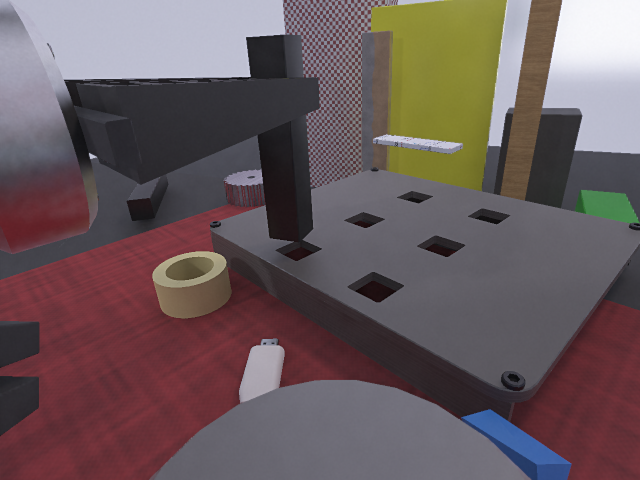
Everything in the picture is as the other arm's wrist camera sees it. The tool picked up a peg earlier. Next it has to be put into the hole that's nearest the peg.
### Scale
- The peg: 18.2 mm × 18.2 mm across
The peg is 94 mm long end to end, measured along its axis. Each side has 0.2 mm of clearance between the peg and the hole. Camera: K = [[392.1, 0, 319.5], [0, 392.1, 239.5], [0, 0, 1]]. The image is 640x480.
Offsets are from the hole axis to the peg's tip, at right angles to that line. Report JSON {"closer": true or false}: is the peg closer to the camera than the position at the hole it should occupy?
{"closer": false}
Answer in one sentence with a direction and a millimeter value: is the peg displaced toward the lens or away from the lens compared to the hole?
It is displaced 3.1 mm away from the lens.
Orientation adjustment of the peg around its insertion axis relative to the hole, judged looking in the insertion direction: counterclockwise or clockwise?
clockwise
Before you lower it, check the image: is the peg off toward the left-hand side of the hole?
Yes
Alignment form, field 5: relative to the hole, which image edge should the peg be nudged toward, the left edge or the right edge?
Right edge
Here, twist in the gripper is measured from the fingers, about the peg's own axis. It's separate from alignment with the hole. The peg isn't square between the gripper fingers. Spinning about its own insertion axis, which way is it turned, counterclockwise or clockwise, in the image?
counterclockwise
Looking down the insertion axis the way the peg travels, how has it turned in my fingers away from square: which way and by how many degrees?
Counterclockwise, 24 degrees
